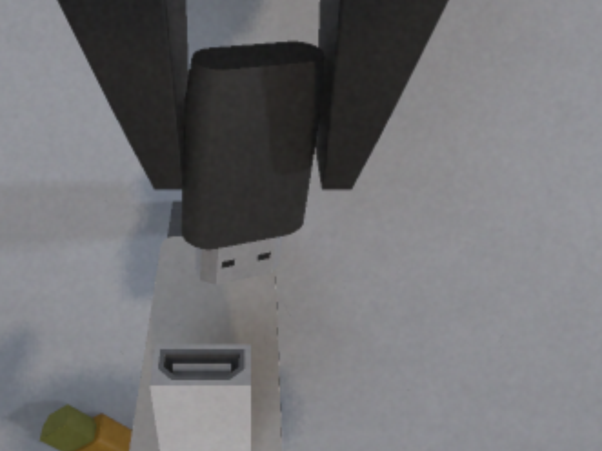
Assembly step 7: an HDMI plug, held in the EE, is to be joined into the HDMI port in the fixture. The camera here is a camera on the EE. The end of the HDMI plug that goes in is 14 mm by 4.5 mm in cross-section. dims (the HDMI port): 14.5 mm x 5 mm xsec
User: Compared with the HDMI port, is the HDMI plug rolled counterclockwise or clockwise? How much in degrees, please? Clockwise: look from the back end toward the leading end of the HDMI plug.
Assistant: Counterclockwise, 22 deg
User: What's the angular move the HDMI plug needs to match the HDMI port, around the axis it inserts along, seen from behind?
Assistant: 22 degrees clockwise
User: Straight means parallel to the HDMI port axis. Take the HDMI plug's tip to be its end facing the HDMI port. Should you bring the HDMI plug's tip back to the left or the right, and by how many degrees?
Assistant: The right, 5°
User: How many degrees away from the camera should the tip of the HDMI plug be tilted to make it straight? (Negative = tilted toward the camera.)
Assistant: 5°
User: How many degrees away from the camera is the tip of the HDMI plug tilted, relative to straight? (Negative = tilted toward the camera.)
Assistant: -5°
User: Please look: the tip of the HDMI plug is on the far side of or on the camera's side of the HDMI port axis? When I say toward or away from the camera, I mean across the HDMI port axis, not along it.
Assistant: Camera's side
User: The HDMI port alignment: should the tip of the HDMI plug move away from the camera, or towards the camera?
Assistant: Away
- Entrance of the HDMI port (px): [201, 364]
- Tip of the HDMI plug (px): [239, 271]
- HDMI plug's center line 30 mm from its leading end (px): [254, 112]
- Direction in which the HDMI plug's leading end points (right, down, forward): [-0.08, 0.84, 0.54]
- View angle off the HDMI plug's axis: 48 deg
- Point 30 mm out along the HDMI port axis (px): [193, 253]
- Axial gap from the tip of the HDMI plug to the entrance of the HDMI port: 28 mm
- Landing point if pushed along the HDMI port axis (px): [241, 371]
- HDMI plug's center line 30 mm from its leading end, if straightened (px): [236, 120]
